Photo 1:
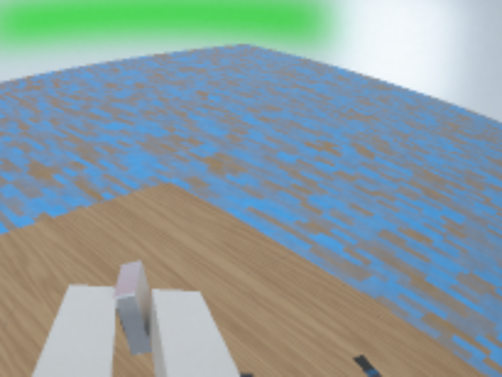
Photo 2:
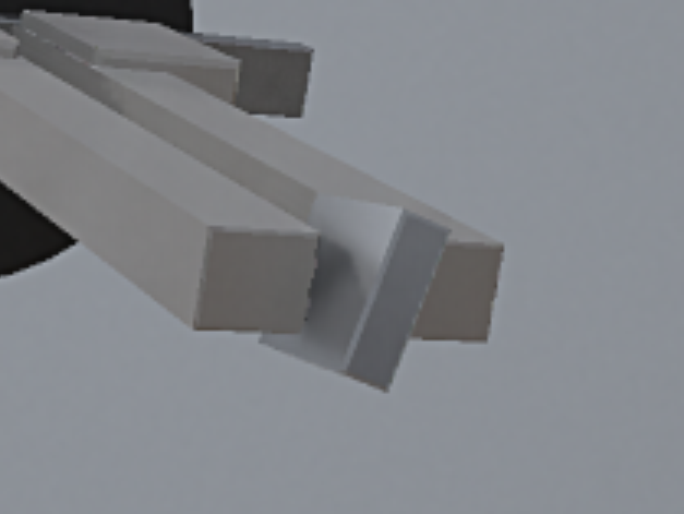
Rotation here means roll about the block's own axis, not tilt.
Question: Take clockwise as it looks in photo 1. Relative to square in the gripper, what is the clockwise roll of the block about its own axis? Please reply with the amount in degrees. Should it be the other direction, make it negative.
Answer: -18

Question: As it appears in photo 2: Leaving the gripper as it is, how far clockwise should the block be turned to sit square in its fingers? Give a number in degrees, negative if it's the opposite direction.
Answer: -18

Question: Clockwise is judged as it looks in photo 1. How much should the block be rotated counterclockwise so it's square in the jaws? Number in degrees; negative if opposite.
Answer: -18

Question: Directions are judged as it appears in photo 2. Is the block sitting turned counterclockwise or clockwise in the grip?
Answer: clockwise
